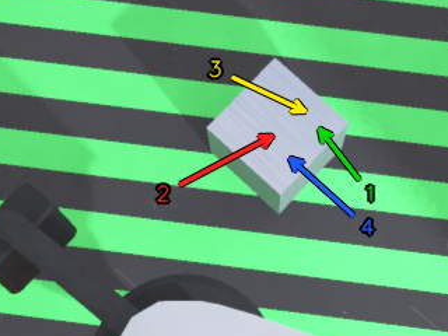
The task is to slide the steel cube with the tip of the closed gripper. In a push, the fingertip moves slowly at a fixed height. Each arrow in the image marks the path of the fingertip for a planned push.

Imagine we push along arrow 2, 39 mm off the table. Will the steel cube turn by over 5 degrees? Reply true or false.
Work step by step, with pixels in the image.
The push goes from (180, 184) to (271, 136).
In the image, it goes mostly right.
The center of mass is at (277, 138). Projected to the push's height, it's at (277, 132).
The push's line passes through the center of mass.
Pushing right, through the center of mass, slides it with almost no turn.
Answer: false
